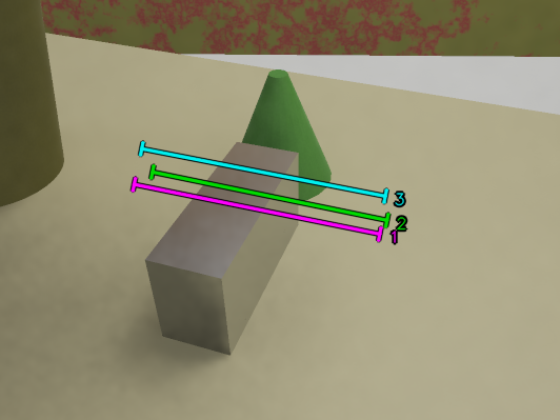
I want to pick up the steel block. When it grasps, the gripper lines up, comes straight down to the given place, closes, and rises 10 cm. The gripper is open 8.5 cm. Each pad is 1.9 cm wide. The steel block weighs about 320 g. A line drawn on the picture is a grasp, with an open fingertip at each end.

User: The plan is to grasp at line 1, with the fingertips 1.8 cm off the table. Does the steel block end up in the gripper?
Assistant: Yes.
